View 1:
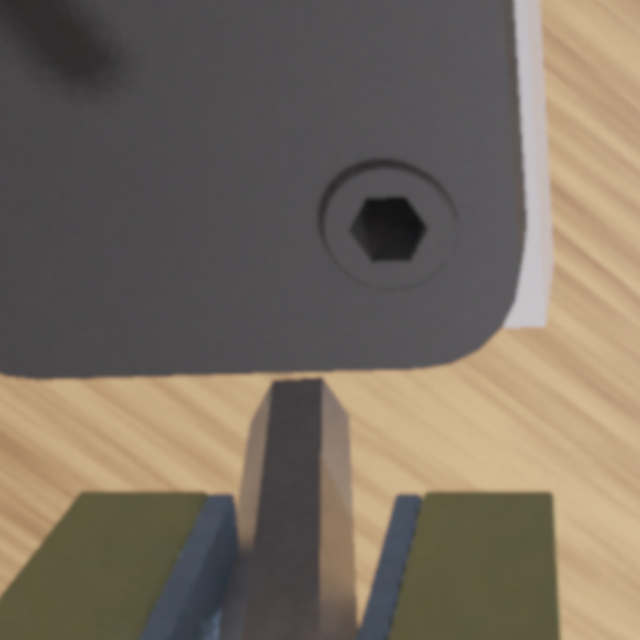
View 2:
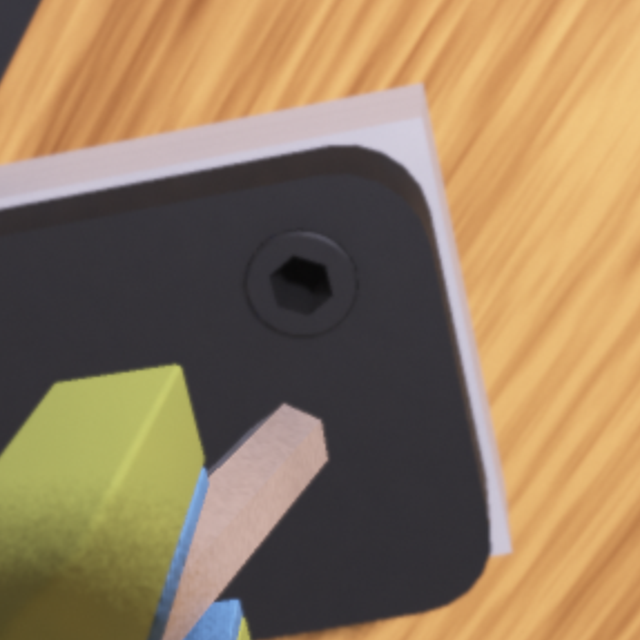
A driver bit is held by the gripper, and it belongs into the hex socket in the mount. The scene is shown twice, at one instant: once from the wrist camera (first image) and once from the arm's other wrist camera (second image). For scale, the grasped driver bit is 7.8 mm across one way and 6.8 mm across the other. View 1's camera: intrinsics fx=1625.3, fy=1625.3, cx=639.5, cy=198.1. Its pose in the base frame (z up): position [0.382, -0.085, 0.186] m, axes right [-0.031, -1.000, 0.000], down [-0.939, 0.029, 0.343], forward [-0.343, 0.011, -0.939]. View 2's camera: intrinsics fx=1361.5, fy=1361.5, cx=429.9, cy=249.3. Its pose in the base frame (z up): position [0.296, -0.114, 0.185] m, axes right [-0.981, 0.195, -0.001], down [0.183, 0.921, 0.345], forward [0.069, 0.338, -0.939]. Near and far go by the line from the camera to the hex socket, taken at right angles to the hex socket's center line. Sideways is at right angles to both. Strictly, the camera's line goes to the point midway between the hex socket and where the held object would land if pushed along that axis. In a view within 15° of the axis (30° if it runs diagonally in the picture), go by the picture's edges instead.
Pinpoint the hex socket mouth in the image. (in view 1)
[388, 229]
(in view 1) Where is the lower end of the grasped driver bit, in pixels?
[299, 417]
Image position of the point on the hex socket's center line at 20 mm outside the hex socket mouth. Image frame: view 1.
[356, 310]
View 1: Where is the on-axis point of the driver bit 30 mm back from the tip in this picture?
[291, 563]
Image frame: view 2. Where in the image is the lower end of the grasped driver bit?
[292, 441]
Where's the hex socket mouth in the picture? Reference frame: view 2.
[301, 285]
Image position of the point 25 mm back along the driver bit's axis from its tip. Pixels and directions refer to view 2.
[197, 544]
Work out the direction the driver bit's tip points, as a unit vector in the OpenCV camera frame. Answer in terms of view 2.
[0.20, -0.19, 0.96]
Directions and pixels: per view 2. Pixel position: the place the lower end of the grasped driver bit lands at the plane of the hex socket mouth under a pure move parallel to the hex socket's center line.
[321, 298]
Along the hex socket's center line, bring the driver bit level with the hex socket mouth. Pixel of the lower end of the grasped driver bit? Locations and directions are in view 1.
[370, 248]
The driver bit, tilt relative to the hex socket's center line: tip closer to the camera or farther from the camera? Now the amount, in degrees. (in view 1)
Farther, 13.3°
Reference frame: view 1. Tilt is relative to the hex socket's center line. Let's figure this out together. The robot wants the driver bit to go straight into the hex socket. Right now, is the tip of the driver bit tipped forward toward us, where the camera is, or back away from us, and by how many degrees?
Back away from us, 13.3 degrees.
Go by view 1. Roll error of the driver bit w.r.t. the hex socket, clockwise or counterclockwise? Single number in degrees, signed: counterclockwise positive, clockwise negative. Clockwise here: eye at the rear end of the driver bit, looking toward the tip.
-1.8
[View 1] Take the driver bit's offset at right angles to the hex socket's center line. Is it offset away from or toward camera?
Away
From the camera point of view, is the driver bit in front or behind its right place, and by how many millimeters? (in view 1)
Behind, 2.7 mm
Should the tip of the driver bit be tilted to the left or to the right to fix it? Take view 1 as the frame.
The tip should be tilted to the right.
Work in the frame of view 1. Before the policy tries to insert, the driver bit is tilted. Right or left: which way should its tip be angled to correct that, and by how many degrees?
Right, 5.9 degrees
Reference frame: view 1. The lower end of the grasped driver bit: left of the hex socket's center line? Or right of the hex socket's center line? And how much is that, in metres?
Left, 0.0010 m
